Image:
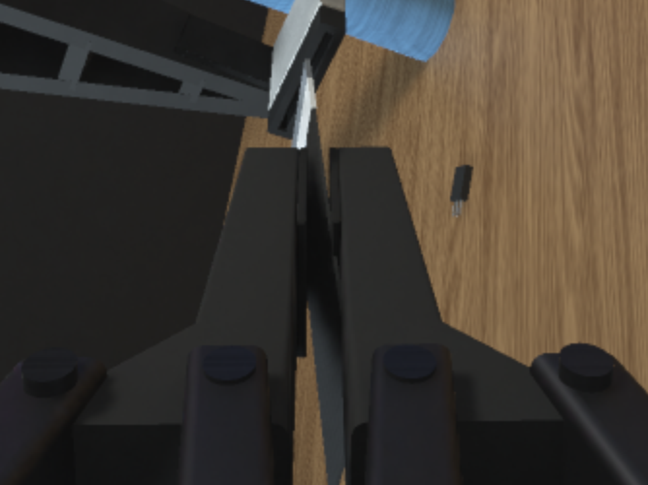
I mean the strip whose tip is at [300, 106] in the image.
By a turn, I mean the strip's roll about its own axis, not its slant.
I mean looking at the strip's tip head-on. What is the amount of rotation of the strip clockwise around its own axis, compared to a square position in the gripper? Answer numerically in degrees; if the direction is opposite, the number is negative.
-6.8
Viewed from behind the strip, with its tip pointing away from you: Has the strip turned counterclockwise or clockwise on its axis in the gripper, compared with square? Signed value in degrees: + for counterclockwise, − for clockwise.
-6.8
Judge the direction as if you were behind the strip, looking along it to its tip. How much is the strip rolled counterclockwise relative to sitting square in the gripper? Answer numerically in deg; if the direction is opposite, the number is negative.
-6.8
